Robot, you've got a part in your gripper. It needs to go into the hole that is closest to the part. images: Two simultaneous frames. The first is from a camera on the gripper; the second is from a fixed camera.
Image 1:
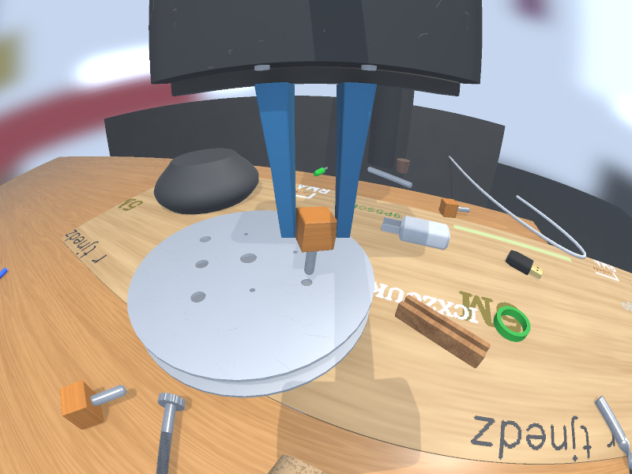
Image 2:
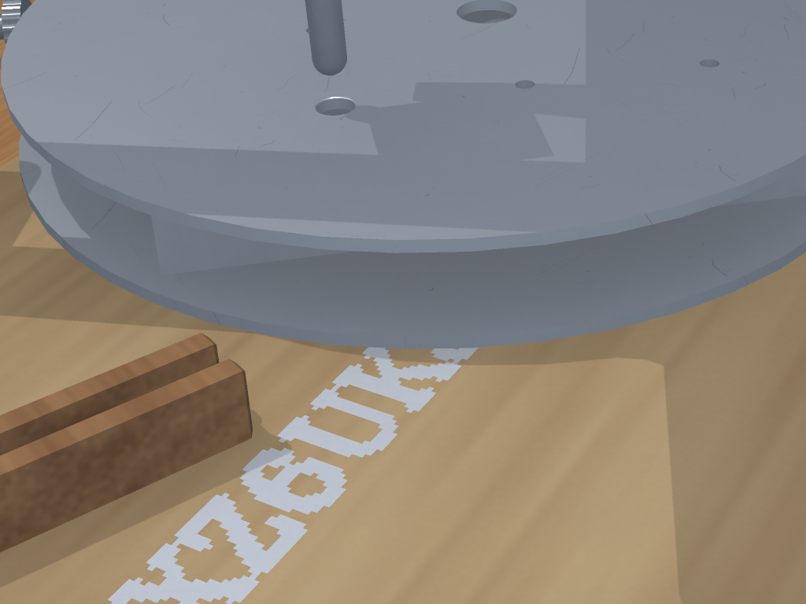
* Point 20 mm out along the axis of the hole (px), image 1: (306, 251)
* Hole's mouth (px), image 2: (335, 106)
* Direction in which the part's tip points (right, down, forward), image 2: [0.07, 0.78, 0.63]
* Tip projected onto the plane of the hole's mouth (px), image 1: (308, 282)
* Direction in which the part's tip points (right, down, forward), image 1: [-0.12, 0.84, 0.52]
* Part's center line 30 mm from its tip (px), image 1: (315, 223)
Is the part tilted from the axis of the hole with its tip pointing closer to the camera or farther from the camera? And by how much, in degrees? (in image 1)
0 deg
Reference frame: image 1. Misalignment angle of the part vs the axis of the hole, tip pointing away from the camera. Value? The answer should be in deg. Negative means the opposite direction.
0
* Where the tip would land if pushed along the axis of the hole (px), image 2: (334, 109)
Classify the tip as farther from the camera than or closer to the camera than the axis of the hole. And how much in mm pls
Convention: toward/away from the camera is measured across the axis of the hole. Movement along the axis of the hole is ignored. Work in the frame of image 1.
Closer, 0.1 mm
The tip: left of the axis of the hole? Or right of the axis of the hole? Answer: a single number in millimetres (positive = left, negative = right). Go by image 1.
-1.0
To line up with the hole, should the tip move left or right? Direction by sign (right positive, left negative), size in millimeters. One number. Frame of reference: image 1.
-1.0
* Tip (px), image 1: (308, 273)
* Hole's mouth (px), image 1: (306, 282)
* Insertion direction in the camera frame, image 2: [0.05, 0.83, 0.55]
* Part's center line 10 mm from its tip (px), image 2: (324, 12)
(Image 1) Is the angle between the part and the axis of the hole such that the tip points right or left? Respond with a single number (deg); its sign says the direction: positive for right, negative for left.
-5
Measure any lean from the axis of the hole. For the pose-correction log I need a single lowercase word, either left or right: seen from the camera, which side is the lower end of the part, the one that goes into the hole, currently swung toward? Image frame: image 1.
left
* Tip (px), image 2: (331, 72)
